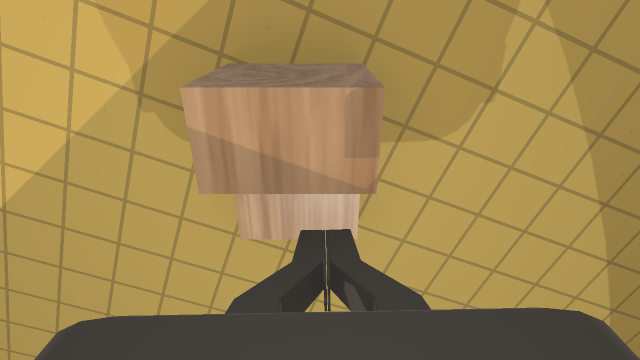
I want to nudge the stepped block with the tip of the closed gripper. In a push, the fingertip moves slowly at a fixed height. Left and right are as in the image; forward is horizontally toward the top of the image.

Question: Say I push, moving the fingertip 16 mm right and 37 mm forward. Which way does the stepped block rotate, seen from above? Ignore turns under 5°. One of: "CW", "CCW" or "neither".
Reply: CCW

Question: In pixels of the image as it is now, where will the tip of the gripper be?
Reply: (375, 152)

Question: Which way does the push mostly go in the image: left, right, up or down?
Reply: up

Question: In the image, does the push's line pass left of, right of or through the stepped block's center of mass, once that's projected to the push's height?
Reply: Right of it
